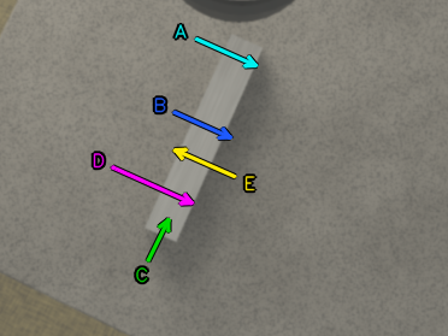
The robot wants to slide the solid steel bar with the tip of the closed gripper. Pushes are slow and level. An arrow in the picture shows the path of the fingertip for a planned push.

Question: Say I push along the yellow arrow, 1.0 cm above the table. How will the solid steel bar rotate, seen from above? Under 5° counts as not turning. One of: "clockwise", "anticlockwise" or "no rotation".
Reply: clockwise
